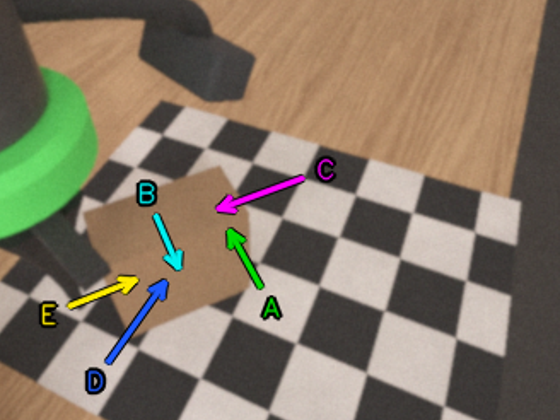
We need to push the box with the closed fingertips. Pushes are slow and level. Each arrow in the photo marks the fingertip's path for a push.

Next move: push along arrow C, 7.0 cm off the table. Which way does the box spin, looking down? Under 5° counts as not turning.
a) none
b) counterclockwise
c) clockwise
a

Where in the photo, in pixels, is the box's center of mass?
(174, 253)
